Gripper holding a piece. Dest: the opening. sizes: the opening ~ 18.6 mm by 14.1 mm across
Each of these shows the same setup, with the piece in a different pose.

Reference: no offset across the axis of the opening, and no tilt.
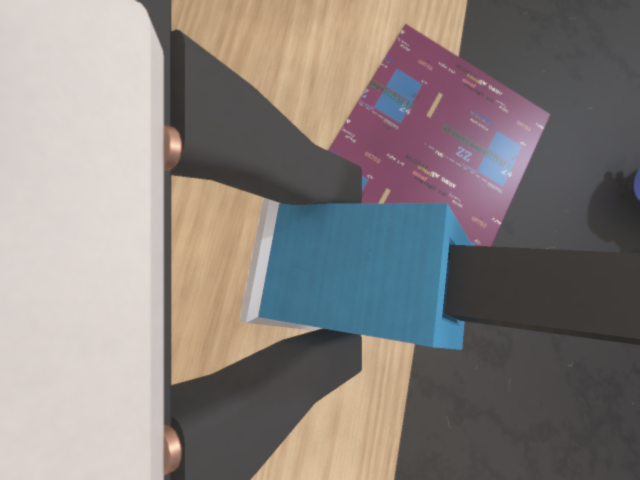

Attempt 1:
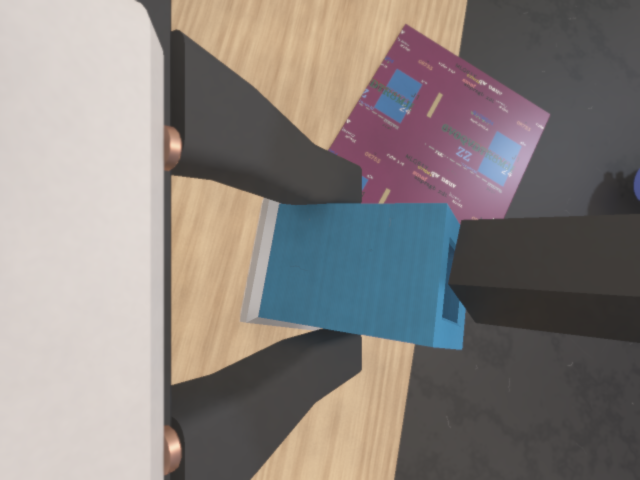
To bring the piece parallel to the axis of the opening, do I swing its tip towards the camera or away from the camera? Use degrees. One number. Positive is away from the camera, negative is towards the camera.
-9

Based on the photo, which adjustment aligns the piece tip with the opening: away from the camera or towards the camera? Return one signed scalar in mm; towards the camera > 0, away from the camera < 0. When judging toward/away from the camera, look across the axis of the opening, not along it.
-5

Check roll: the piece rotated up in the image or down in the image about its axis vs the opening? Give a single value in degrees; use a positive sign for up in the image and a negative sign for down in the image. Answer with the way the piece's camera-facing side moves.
17

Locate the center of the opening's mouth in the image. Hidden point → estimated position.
[455, 285]

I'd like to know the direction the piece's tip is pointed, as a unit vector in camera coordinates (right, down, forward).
[-0.79, 0.00, 0.61]

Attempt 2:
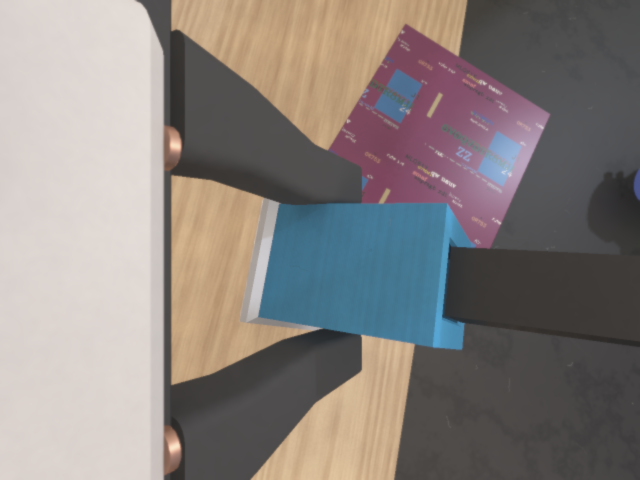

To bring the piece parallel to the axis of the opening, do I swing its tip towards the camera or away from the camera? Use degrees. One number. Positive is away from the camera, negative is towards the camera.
0

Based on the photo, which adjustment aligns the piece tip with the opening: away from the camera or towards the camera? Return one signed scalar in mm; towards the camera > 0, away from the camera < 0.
0

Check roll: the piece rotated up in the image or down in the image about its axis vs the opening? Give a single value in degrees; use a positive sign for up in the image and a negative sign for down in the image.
0

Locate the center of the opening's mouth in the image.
[455, 285]

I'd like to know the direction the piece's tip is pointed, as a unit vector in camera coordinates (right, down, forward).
[-0.87, -0.04, 0.49]

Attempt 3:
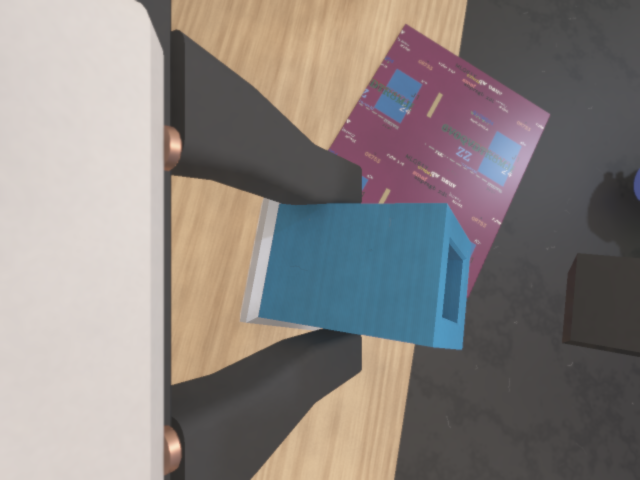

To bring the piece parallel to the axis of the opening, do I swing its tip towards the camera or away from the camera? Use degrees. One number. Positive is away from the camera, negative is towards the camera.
1

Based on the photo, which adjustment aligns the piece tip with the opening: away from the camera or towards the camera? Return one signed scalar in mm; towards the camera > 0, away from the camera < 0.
-6

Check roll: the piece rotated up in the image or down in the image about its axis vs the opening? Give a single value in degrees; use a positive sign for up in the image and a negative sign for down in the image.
0

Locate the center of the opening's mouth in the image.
[455, 285]

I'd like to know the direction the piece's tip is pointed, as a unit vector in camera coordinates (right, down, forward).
[-0.87, -0.09, 0.48]

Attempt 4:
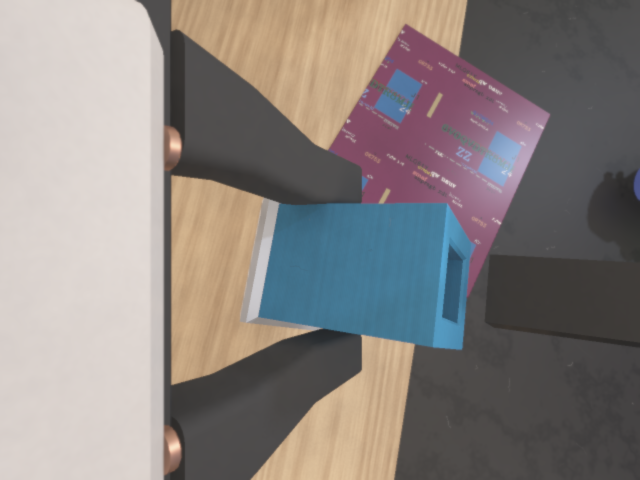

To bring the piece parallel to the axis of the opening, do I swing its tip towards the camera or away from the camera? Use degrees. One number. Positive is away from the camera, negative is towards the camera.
0

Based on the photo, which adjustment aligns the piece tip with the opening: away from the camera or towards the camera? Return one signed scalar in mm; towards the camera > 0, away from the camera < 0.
6

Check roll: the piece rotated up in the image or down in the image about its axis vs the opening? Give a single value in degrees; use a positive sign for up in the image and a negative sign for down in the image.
0

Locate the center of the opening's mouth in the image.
[455, 285]

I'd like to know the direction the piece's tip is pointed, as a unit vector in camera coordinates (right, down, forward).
[-0.87, -0.04, 0.49]

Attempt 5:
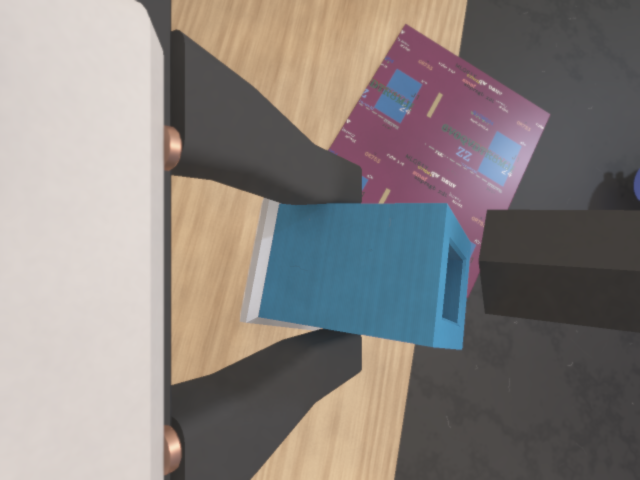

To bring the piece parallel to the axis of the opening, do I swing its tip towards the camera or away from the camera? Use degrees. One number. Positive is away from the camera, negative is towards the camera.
0

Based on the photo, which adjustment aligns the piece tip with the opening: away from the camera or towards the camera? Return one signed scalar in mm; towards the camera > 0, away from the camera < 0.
2

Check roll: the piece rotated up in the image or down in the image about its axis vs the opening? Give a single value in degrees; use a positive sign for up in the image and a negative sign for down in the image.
27

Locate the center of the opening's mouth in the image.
[455, 285]

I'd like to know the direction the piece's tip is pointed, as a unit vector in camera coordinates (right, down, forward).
[-0.87, -0.04, 0.49]

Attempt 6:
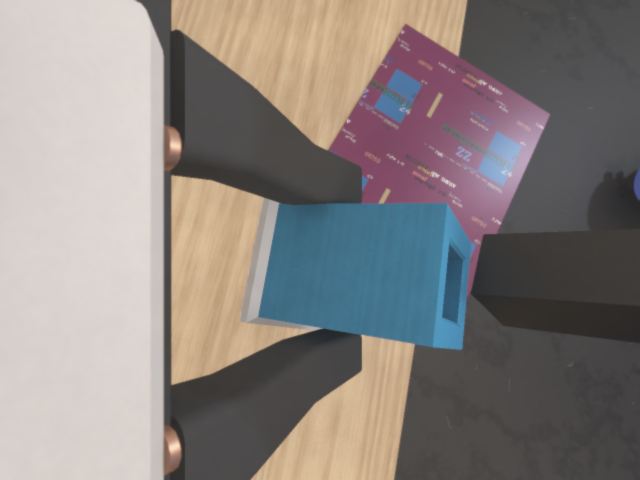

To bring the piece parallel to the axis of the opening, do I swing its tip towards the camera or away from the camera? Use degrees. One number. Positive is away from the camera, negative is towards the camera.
-16

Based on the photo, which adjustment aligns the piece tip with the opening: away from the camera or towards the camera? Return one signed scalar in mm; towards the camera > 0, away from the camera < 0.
6

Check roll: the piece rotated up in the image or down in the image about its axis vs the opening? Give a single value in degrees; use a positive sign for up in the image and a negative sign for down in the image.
14

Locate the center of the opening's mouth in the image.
[455, 285]

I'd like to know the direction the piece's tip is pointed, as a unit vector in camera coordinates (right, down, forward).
[-0.70, 0.02, 0.71]

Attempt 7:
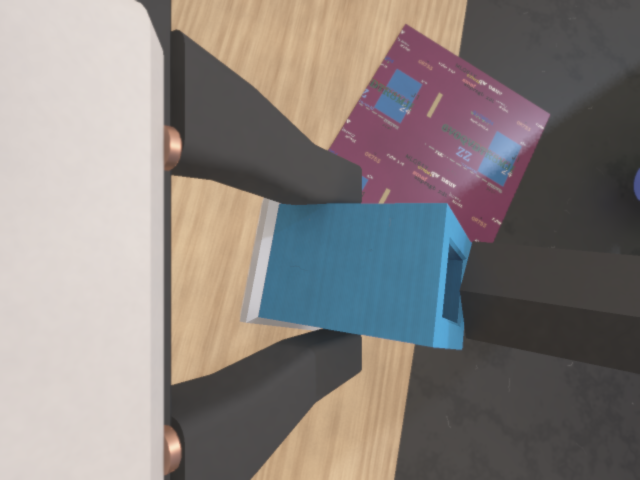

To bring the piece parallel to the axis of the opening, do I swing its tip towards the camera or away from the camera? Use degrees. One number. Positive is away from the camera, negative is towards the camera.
-1

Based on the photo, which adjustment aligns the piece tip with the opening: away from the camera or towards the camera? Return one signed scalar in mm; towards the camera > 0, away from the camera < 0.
6

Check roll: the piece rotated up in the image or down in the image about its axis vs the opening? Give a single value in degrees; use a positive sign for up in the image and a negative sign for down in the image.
29

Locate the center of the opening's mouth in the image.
[455, 285]

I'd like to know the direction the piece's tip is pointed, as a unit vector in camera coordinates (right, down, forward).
[-0.86, -0.09, 0.50]
